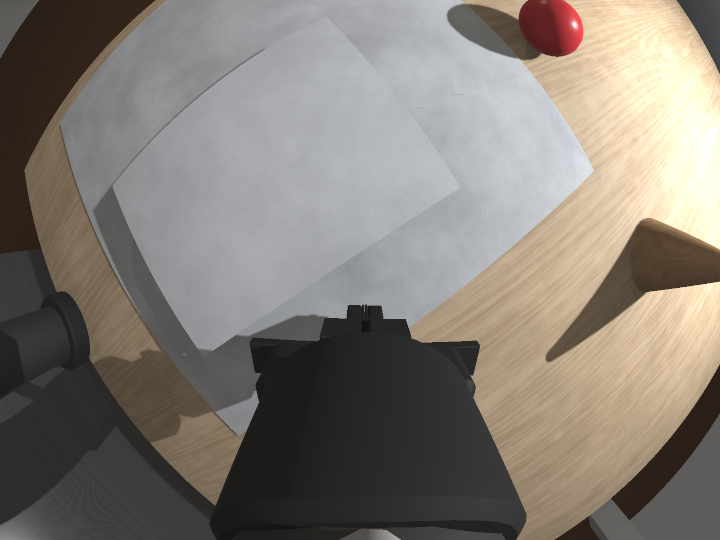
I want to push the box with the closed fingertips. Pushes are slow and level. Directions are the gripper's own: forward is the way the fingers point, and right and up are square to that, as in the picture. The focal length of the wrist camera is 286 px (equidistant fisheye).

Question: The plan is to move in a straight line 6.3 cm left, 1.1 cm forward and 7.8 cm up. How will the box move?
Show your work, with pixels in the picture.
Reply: The push goes from [364, 317] to [264, 188].
In the picture, it goes mostly up.
The center of mass is at [258, 179].
The push's line passes through the center of mass.
Pushing up, through the center of mass, slides it with almost no turn.
Answer: It slides along with almost no turn.
